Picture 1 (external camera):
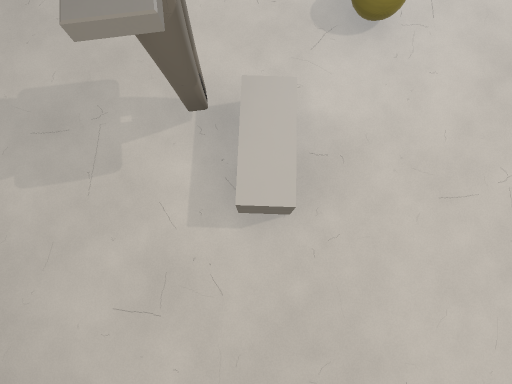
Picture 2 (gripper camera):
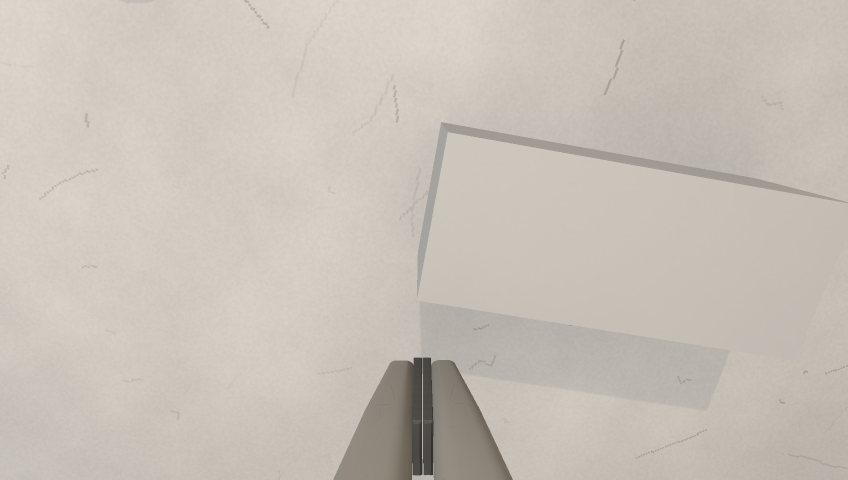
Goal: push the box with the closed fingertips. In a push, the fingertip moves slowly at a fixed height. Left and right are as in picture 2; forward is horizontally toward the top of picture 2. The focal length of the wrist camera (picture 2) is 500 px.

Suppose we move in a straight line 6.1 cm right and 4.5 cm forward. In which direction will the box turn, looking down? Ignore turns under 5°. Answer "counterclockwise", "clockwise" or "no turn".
counterclockwise
